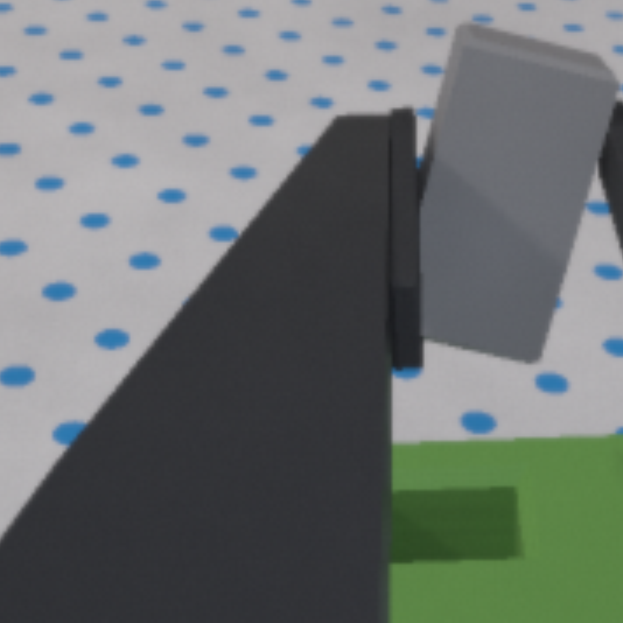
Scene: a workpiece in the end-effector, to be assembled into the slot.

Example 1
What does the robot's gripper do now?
Tilt the workpiece's tail end 16° to the left and 13° toward the viewer, pivoting on its leading end. Move the workpiece 1.9 mm to the left and 1.4 mm away from the viewer. Then push it straight in.
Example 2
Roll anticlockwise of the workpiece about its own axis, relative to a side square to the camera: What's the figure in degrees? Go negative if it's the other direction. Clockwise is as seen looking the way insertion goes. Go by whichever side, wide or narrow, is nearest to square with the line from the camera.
10
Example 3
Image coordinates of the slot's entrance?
x=446, y=512
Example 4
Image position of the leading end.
x=459, y=331
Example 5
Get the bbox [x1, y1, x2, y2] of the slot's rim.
[371, 474, 524, 552]
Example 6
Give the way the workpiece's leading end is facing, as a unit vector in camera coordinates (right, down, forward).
[-0.25, 0.95, 0.18]
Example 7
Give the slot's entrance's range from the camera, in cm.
15.7 cm
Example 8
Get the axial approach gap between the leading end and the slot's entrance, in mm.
23.7 mm
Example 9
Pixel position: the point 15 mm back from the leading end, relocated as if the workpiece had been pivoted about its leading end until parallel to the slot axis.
x=455, y=197
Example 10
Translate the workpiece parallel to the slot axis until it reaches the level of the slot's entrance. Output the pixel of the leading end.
x=464, y=520
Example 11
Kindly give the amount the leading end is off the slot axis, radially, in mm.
2.3 mm
